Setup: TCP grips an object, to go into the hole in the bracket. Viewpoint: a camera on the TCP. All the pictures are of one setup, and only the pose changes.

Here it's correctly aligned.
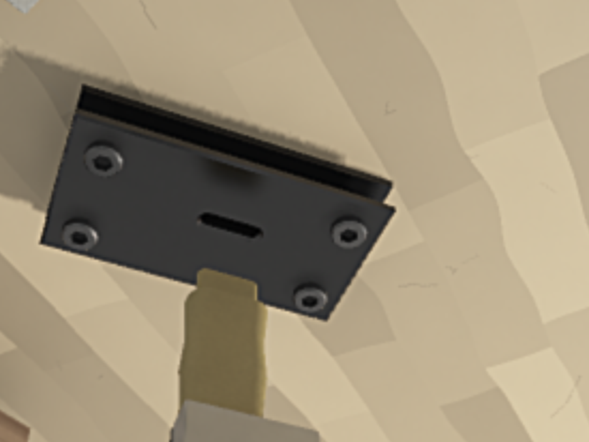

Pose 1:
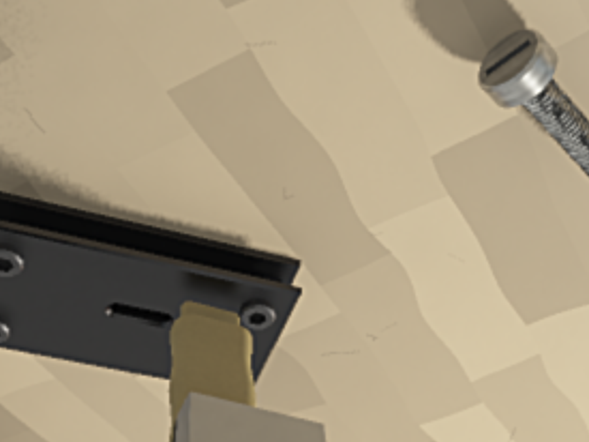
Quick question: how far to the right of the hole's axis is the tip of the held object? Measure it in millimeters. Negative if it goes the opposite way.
+11

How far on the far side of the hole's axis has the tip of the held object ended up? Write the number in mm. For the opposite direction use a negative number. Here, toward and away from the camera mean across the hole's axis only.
-4
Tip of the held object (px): (210, 311)
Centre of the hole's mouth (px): (140, 315)
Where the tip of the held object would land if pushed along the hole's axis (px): (210, 300)
